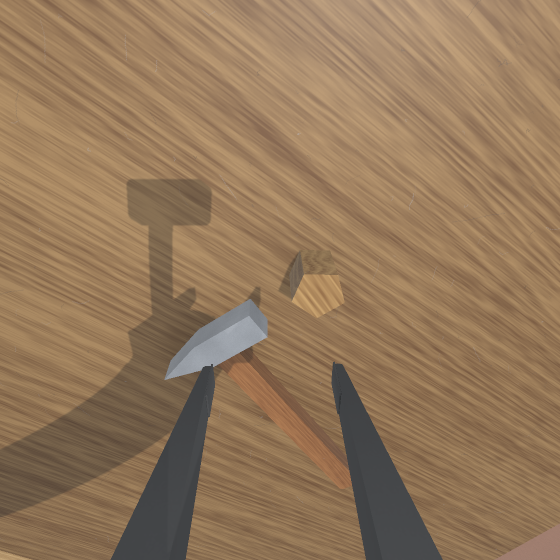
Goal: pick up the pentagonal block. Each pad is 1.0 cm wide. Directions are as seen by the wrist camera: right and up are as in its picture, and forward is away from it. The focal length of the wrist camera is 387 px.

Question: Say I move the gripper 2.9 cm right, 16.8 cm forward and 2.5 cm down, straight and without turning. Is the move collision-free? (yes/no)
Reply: yes

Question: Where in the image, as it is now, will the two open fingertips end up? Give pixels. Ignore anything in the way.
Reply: [286, 354] and [339, 353]

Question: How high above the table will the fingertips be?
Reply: 1.3 cm

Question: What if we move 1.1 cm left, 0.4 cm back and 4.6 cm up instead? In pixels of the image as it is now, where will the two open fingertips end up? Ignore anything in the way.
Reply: [180, 247] and [302, 245]

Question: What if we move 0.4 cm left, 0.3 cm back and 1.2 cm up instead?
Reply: [203, 343] and [323, 341]
